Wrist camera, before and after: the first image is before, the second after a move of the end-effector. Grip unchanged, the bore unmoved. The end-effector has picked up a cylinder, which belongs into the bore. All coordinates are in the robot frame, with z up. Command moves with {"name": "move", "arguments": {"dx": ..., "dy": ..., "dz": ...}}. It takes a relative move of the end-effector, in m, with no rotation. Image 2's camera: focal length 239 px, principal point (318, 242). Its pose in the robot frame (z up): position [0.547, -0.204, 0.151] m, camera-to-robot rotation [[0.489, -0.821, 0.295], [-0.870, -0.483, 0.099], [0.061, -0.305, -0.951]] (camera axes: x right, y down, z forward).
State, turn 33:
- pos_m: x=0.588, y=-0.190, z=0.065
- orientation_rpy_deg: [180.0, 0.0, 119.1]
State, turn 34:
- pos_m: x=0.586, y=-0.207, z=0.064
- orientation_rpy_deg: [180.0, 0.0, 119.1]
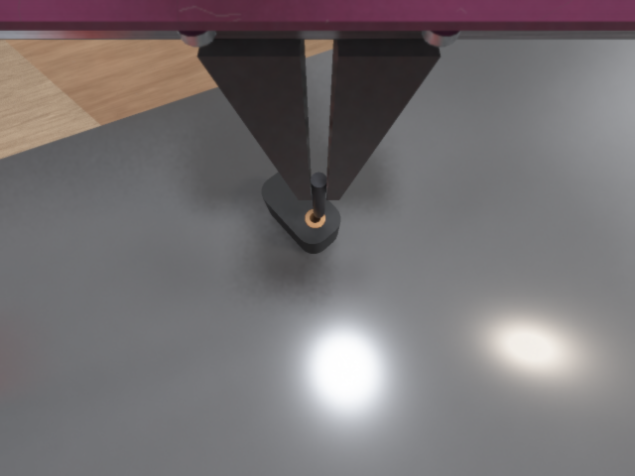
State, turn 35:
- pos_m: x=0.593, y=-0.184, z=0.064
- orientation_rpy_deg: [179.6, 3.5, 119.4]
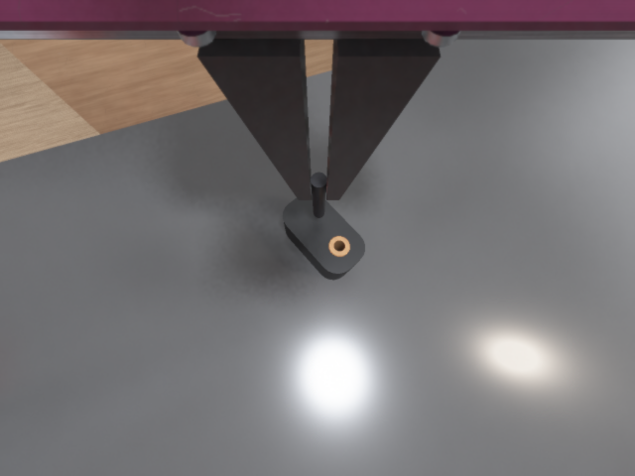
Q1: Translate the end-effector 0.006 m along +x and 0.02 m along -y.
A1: {"name": "move", "arguments": {"dx": 0.006, "dy": -0.020, "dz": 0.000}}

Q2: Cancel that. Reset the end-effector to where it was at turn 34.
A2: {"name": "move", "arguments": {"dx": -0.007, "dy": -0.023, "dz": 0.000}}

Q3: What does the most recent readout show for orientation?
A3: [179.6, 3.5, 119.4]
